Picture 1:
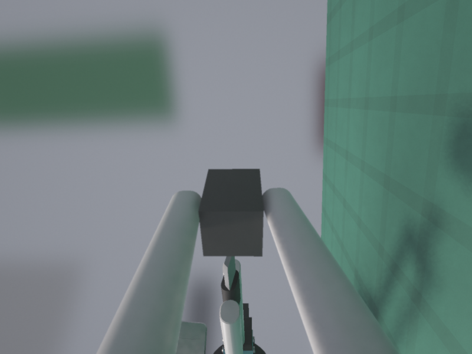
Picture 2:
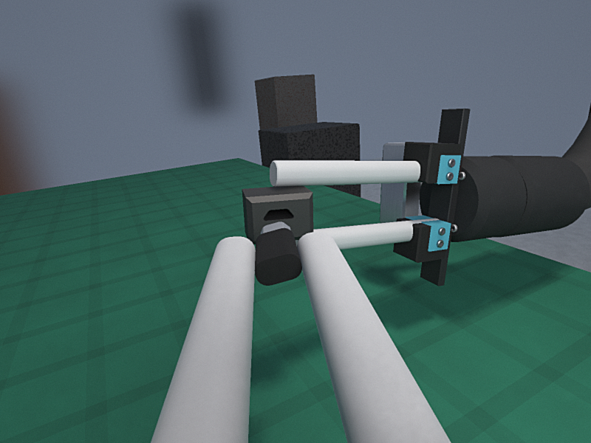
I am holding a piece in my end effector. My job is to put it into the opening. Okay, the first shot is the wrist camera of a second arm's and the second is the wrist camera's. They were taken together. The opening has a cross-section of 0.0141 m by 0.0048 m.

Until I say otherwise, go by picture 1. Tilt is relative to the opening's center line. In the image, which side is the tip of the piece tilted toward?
Left

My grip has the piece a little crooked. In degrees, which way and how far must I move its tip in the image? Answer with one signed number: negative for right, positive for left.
-2°

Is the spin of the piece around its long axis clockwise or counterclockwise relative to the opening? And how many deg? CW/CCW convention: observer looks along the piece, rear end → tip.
13 deg counterclockwise

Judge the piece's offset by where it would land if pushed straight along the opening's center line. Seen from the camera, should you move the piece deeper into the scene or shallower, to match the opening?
Shallower

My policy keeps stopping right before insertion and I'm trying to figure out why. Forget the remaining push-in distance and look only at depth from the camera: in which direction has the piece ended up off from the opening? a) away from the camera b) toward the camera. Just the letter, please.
a

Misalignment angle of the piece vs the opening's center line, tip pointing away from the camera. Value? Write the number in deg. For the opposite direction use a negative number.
-7

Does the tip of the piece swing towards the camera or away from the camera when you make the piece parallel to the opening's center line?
away
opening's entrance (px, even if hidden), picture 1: (228, 231)
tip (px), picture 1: (228, 259)
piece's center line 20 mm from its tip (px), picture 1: (230, 281)
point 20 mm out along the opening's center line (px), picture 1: (230, 263)
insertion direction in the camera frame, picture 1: [-0.02, -0.87, -0.50]
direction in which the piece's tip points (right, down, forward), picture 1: [-0.04, -0.80, -0.60]
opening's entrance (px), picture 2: (278, 214)
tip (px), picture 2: (273, 226)
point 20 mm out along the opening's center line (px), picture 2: (287, 226)
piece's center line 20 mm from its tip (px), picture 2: (275, 243)
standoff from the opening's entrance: 23 mm
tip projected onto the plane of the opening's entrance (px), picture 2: (265, 212)
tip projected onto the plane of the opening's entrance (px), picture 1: (226, 223)
